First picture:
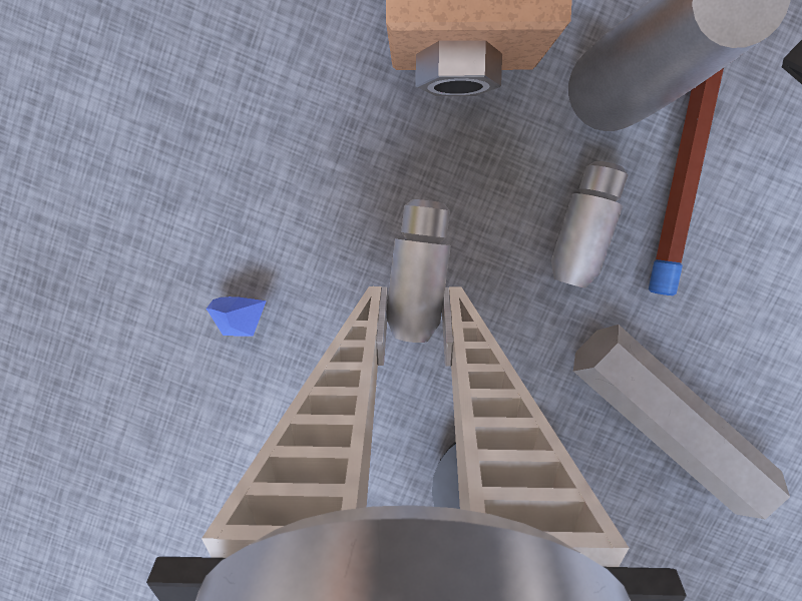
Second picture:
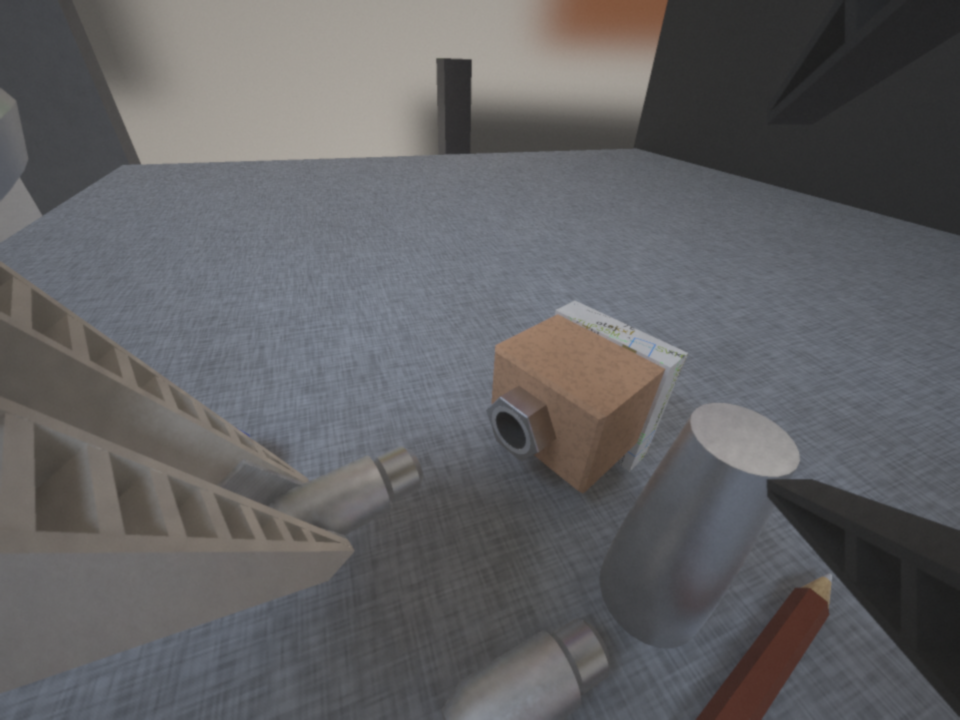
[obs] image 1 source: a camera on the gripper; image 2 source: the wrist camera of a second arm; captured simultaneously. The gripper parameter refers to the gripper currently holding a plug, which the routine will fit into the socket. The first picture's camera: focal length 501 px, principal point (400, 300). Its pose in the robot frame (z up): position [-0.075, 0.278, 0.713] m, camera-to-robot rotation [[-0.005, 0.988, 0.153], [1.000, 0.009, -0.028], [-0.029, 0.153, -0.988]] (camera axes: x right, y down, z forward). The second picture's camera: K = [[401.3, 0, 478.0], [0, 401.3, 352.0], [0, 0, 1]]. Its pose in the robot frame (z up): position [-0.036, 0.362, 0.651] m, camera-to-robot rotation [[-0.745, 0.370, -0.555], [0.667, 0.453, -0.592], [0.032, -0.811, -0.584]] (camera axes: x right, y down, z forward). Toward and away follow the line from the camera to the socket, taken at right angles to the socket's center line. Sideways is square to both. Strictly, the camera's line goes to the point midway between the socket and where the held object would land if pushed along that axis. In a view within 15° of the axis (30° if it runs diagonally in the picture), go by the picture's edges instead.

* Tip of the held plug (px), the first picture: (428, 201)
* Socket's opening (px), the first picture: (458, 87)
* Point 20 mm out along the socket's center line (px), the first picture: (457, 149)
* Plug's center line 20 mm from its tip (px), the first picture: (420, 258)
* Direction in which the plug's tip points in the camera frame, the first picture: [0.12, -0.98, -0.14]
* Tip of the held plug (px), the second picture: (415, 464)
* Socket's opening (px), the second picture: (510, 430)
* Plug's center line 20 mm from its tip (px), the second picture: (360, 491)
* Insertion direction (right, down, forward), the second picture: [0.74, -0.37, 0.56]
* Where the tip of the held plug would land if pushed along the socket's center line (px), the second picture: (493, 415)
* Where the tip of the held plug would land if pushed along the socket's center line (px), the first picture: (429, 86)
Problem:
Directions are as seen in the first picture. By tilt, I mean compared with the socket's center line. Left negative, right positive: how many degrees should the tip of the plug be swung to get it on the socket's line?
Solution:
-7°
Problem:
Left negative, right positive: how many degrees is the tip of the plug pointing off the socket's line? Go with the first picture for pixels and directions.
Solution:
7°
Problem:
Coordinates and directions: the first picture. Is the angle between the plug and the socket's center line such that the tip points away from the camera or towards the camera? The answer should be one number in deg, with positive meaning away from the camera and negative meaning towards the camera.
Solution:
1
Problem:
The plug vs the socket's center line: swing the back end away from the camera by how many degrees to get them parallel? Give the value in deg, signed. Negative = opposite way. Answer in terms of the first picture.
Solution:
1
